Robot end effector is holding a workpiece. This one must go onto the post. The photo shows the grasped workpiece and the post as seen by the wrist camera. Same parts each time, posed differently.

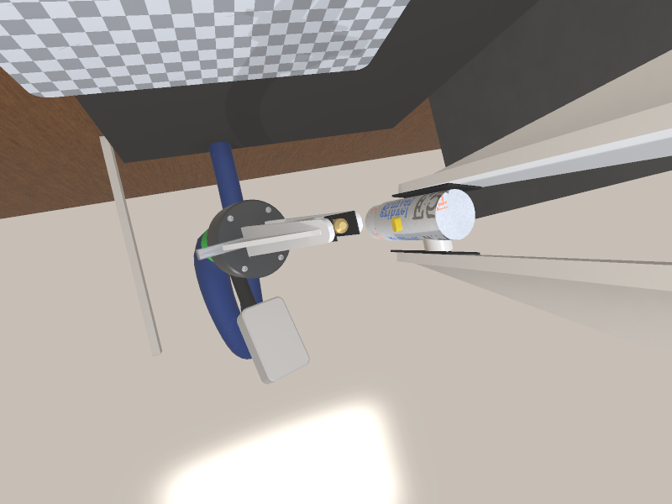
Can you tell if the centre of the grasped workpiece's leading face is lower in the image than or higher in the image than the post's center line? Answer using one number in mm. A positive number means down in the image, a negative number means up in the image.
0.0
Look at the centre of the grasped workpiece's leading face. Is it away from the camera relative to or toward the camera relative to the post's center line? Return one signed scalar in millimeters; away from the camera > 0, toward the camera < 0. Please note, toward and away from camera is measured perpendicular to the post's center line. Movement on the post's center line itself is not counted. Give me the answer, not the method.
0.0
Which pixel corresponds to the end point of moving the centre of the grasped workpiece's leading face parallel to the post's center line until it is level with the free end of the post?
(342, 225)
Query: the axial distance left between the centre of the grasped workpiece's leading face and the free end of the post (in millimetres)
37.5 mm

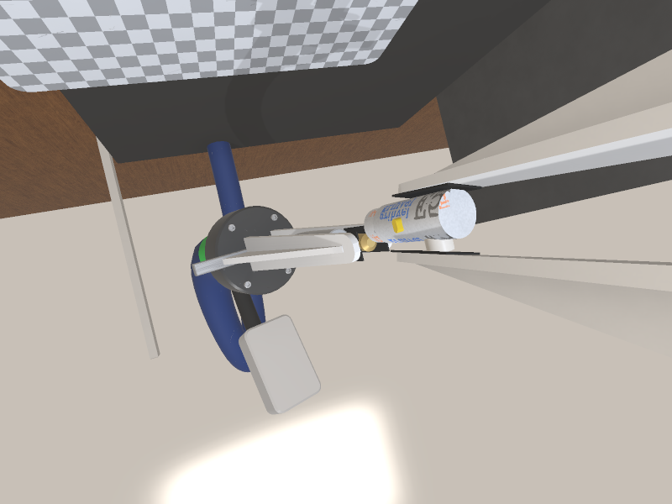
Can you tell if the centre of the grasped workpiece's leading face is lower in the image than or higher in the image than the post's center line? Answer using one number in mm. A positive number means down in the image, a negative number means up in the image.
-7.2
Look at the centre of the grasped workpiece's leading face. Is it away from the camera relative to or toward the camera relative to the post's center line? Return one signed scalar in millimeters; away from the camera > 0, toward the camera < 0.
3.6
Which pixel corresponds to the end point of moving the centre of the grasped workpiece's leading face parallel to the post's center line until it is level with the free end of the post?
(377, 225)
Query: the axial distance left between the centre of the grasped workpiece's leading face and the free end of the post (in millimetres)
0.5 mm

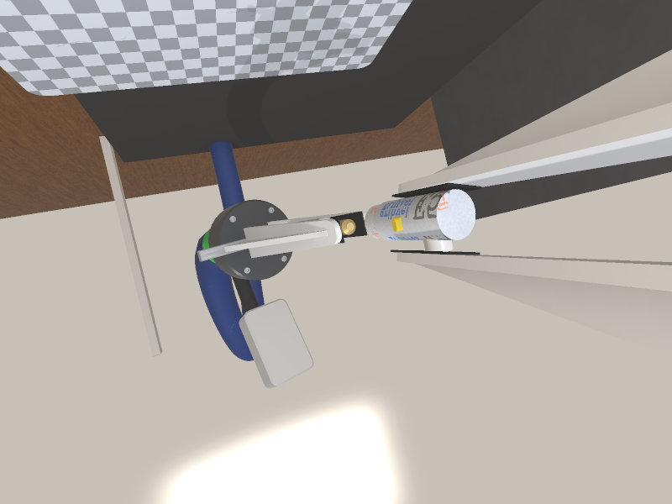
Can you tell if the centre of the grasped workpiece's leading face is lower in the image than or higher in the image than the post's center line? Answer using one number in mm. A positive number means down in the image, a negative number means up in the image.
-1.1
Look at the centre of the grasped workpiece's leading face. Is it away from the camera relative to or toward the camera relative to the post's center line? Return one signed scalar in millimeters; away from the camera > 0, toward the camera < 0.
-0.8
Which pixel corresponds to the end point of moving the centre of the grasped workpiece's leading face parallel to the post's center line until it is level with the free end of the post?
(348, 224)
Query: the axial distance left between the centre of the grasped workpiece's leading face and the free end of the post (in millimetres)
29.9 mm

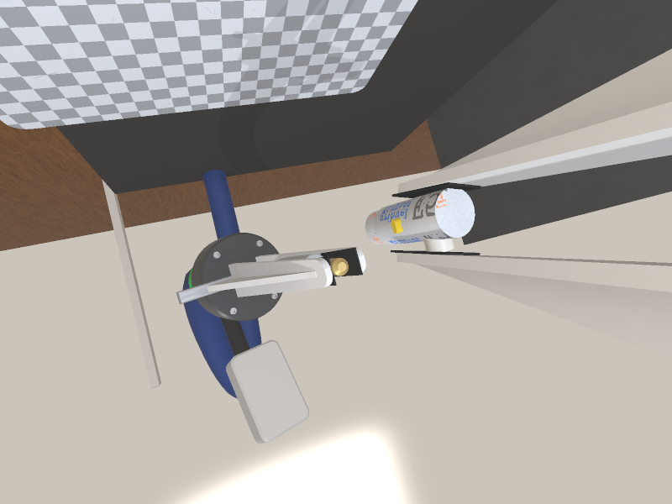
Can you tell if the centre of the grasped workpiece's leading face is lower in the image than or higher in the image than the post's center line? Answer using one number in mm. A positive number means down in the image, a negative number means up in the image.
-15.2
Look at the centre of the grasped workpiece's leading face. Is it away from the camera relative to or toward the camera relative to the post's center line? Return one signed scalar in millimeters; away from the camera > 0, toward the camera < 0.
15.8
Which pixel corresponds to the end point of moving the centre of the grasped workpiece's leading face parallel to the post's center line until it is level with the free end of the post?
(369, 229)
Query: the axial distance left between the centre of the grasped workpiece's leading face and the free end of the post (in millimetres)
9.1 mm

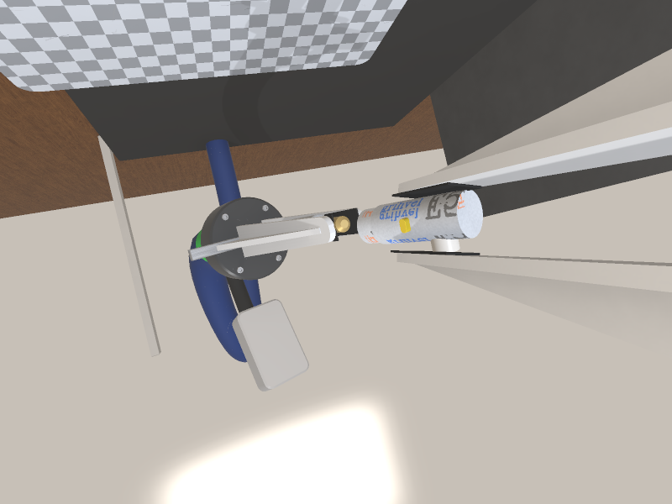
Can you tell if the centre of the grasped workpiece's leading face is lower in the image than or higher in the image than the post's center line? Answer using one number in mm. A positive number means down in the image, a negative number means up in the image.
2.1
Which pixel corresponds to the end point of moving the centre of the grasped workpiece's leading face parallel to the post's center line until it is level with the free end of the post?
(344, 228)
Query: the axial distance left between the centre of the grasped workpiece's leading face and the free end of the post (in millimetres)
24.0 mm

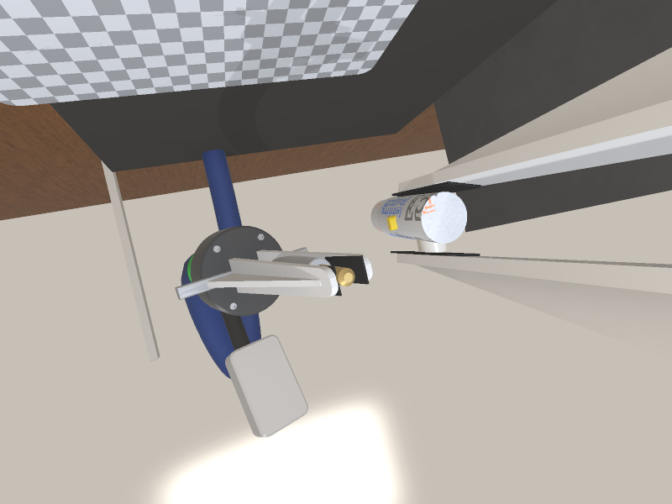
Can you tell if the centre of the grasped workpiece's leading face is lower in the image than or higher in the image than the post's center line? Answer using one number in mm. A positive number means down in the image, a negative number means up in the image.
-26.7
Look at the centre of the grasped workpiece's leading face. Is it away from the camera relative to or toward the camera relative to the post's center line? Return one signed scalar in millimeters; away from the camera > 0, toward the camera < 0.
17.2
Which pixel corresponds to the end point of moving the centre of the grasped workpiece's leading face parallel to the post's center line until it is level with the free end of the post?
(384, 216)
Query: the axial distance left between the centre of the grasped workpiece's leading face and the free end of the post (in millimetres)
1.4 mm

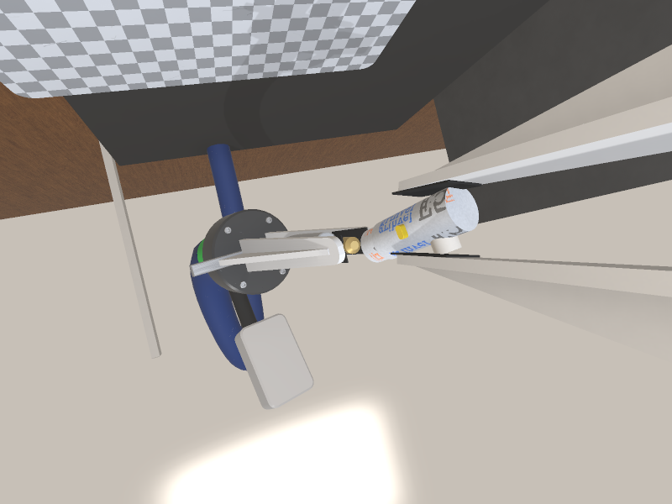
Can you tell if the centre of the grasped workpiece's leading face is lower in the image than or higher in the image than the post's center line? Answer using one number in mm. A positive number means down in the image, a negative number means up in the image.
0.1
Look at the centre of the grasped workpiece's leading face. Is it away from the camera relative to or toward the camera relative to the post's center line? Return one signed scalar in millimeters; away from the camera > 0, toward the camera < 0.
2.2
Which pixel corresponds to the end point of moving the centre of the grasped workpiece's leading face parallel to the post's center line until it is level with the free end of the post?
(358, 245)
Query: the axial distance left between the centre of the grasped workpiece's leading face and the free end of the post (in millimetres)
14.1 mm

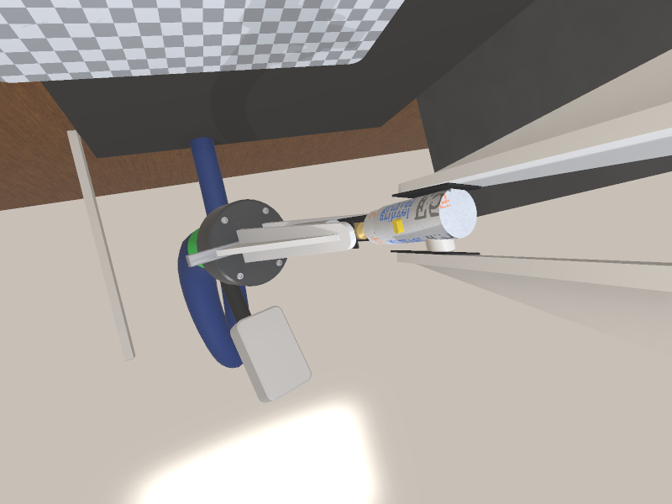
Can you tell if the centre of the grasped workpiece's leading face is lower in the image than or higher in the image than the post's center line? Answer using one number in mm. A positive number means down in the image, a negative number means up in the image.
-1.2
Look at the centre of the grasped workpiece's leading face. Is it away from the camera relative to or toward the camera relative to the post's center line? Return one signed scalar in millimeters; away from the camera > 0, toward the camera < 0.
-1.0
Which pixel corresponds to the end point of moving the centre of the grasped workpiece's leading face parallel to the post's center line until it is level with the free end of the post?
(364, 228)
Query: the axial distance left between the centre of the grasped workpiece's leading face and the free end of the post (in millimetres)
11.0 mm
